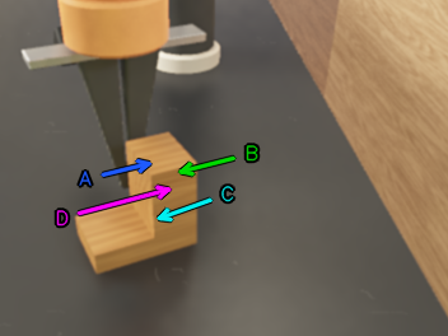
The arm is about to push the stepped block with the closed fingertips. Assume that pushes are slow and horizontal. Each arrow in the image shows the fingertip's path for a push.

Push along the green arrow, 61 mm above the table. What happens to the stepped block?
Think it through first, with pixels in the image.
The push goes from (233, 158) to (181, 171).
In the image, it goes mostly left.
The center of mass is at (150, 203). Projected to the push's height, it's at (148, 165).
The push's line passes below the center of mass.
Pushing left, below the center of mass, turns it clockwise.
Answer: It slides, and turns clockwise by about 15° (seen from above).
